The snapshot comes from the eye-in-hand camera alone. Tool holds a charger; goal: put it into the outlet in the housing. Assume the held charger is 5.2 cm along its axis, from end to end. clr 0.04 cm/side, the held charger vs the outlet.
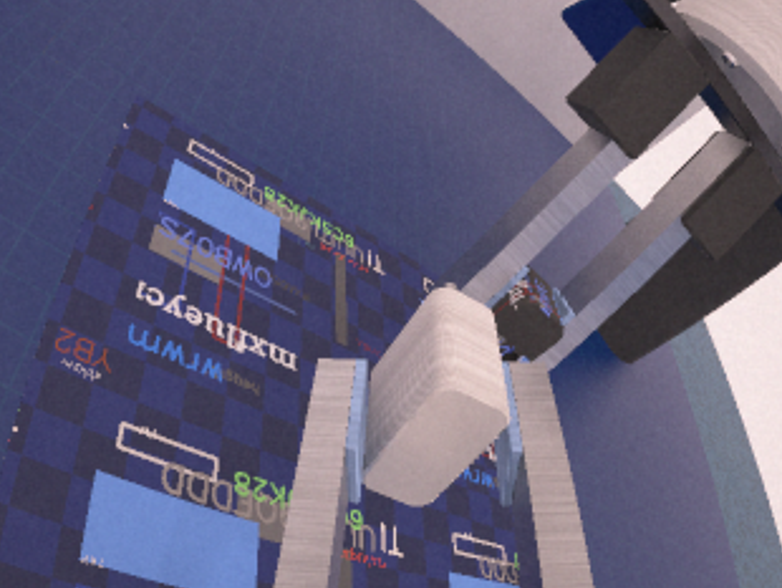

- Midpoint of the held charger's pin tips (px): (429, 314)
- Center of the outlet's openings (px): (485, 377)
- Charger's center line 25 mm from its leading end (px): (431, 372)
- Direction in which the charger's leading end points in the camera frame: [0.09, -0.53, 0.84]
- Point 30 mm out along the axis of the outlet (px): (494, 449)
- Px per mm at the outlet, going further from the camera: 2.6
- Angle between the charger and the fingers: 0 deg
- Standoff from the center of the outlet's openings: 3.4 mm
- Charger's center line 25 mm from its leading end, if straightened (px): (431, 372)
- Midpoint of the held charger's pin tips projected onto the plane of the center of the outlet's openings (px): (429, 307)
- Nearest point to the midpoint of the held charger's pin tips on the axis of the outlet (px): (486, 384)
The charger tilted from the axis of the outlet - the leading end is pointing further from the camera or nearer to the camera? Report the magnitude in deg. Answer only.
1 deg nearer
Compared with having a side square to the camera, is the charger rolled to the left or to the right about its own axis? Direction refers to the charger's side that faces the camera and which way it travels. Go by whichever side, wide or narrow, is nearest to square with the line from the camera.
Right
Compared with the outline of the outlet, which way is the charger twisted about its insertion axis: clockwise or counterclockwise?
It's twisted counterclockwise.
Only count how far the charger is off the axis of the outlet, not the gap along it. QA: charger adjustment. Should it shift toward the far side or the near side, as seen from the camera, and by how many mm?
Far side, 26.3 mm
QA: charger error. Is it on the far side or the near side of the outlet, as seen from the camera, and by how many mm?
Near side, 26.3 mm
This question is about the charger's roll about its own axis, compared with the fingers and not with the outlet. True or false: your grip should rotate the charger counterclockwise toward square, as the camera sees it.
True
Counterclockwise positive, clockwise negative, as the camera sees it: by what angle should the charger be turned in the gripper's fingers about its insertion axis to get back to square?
30°
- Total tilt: 1 deg
